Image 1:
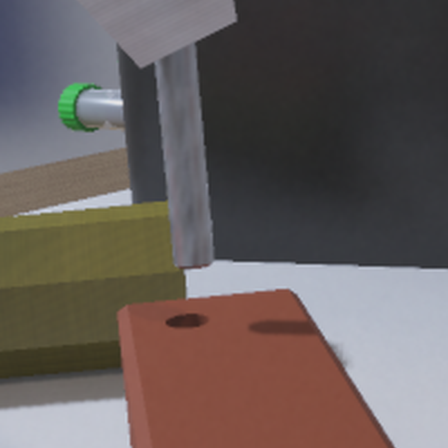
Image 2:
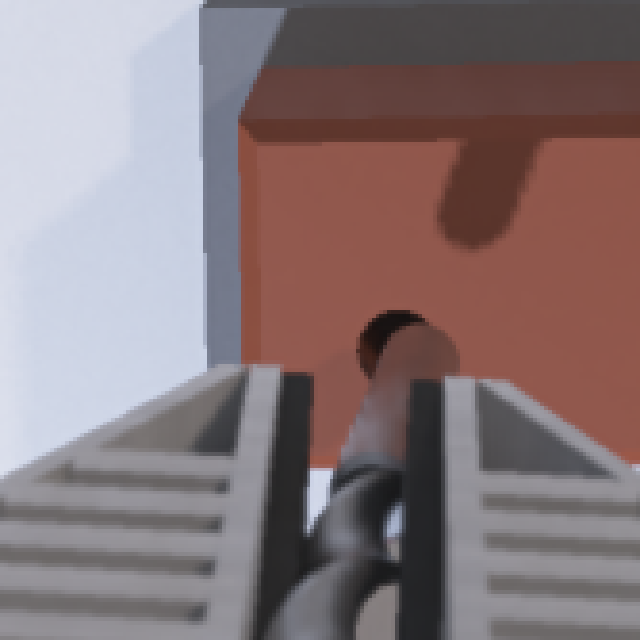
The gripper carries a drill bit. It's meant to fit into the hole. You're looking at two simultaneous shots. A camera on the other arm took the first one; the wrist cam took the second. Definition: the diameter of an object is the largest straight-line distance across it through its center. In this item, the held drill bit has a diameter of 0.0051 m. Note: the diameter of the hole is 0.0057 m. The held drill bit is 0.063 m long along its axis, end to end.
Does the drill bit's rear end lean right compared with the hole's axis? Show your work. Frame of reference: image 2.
Leading end at (421, 360)
30 mm back along its center line: (369, 512)
If it were straight, that would be at (427, 513)
The difference has a component of 57.7 px left
At about 19.07 px/mm, that's 57.7 / 19.07 = 3.0 mm
Its rear end leans asin(3.0 / 30) = 6° that way, so its leading end points right
=> No
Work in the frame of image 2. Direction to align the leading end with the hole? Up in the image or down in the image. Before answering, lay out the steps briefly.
Leading end at (421, 360), hole at (398, 350)
Gap along the axis ≈ 7.6 mm
Pushed straight in, it lands at (420, 330)
Its miss has a component of 19.7 px up in the image
Scale that way ≈ 14.37 px/mm
Offset = 19.7 / 14.37 = 1.4 mm
=> Down
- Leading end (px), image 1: (194, 266)
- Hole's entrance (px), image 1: (187, 321)
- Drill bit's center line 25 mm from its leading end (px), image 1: (176, 66)
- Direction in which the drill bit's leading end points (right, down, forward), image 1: [0.10, 0.99, 0.12]
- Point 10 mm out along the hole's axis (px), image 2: (398, 391)
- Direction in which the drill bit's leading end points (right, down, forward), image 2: [0.10, -0.03, 0.99]
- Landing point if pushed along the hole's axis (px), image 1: (199, 323)
